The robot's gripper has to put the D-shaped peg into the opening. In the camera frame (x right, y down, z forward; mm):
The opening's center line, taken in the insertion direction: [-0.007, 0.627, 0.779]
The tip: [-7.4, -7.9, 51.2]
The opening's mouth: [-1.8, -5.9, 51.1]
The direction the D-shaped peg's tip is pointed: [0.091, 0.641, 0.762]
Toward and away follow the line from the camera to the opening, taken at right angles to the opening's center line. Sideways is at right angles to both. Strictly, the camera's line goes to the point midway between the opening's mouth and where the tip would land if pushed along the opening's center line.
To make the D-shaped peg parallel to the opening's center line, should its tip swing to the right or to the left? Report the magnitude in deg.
5° left
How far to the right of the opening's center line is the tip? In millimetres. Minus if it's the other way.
-5.5
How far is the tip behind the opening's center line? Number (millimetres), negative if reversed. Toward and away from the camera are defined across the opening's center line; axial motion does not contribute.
+2.2
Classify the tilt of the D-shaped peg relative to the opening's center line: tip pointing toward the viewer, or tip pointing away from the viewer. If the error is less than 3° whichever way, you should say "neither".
neither
